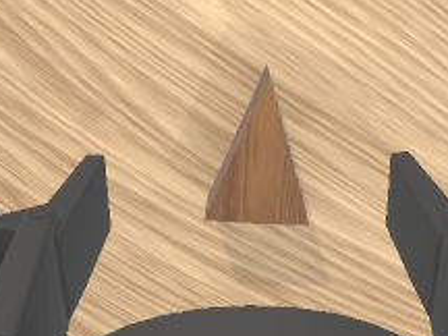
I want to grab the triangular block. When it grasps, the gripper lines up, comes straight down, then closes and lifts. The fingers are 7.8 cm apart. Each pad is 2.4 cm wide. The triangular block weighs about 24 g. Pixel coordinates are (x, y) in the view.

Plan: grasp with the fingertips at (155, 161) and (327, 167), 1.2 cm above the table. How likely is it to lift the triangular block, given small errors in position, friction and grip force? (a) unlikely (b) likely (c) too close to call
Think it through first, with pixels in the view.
Way in: clear.
The fingers overlap it by 1.2 cm from their tips.
Width at the pads: 3.8 cm
Once gripped, the pads press on it about 20° from head-on.
Weight: about 24 g
Center of mass: (260, 167), 0.1 cm horizontally from the middle of where it's gripped
The pads can hold that.
Answer: b
